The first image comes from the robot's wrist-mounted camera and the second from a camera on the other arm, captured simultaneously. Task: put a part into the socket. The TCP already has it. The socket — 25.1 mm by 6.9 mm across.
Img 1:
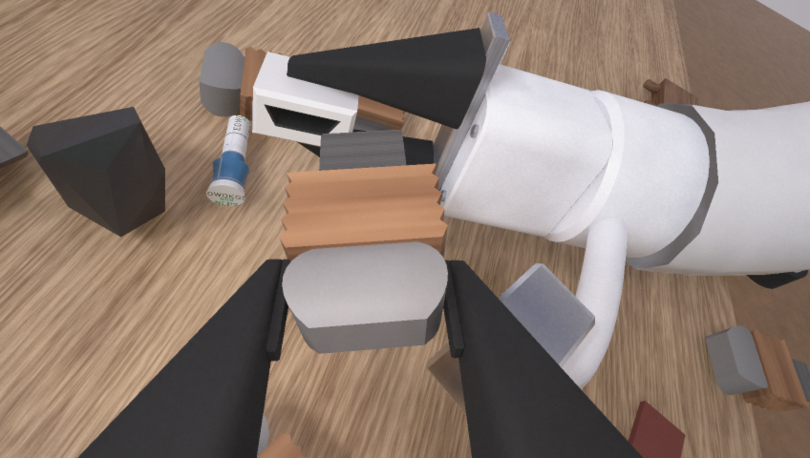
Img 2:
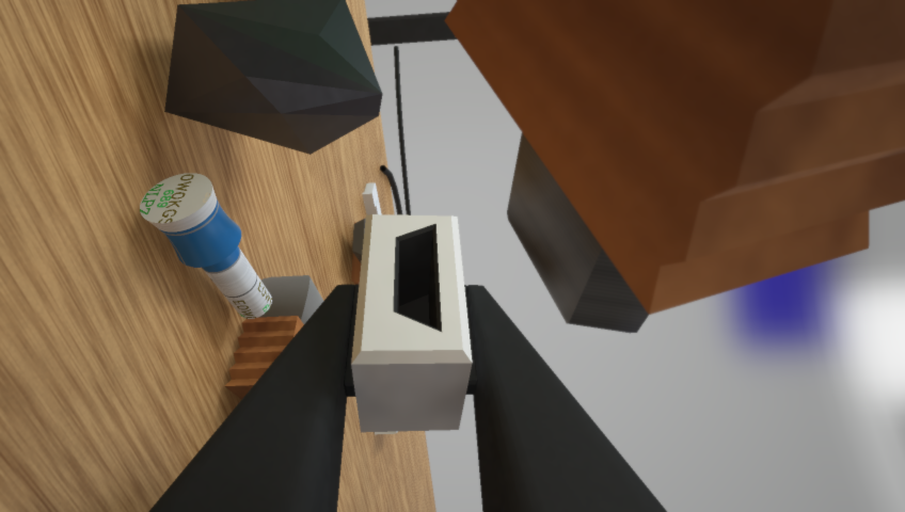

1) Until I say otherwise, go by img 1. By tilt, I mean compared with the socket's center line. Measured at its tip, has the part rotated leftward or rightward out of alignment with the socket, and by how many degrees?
Leftward, 5°
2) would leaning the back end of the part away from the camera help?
no
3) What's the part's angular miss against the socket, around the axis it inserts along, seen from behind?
16 degrees counterclockwise
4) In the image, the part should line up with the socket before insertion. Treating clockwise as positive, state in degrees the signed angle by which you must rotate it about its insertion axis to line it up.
+16°
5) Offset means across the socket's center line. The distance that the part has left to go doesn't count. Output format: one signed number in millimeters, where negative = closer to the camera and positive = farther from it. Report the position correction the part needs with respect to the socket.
16.6
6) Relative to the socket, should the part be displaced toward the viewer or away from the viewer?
Away from the viewer
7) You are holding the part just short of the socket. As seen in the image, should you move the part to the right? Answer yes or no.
No
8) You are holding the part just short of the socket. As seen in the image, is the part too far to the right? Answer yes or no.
Yes
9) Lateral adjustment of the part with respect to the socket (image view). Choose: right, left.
Left
